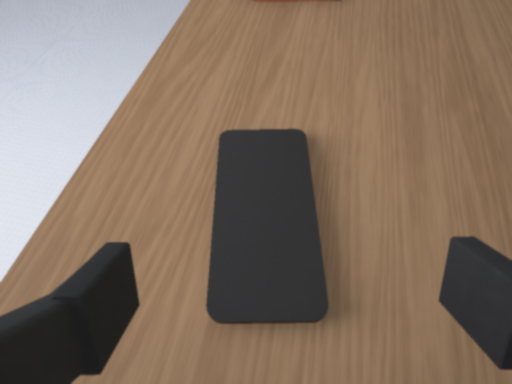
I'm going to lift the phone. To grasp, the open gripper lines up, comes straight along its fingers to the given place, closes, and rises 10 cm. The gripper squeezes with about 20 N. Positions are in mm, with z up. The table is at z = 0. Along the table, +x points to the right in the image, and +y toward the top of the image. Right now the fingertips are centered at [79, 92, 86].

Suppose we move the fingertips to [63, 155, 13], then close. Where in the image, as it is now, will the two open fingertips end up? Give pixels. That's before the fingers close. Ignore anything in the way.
[171, 213] and [331, 211]

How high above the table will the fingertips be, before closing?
13 mm

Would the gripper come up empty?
No

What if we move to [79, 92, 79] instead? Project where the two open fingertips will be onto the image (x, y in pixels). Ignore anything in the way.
[142, 281] and [433, 276]

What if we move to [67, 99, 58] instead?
[135, 277] and [377, 274]
